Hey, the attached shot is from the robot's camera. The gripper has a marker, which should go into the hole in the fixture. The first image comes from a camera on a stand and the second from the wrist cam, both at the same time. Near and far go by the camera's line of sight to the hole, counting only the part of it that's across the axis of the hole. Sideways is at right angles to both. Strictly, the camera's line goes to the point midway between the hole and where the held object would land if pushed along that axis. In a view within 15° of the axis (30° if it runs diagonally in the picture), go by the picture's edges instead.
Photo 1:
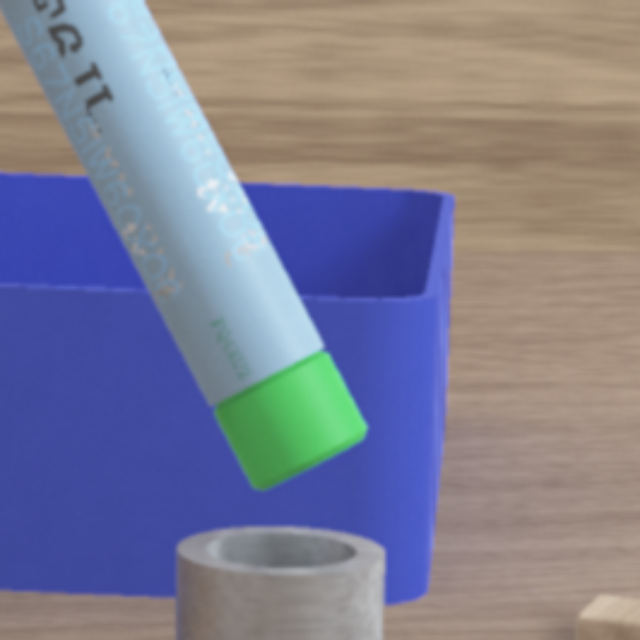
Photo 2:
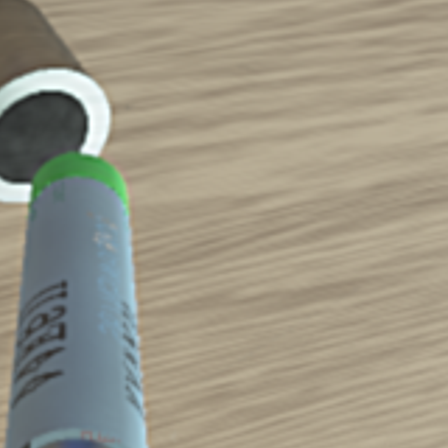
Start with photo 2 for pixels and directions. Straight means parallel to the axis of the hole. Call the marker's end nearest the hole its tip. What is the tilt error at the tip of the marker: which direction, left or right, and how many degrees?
Right, 11.9°
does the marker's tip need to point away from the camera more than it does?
no
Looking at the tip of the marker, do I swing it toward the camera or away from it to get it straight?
Toward
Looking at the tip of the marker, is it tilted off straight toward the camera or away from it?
Away
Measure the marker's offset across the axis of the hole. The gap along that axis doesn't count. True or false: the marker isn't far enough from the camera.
False
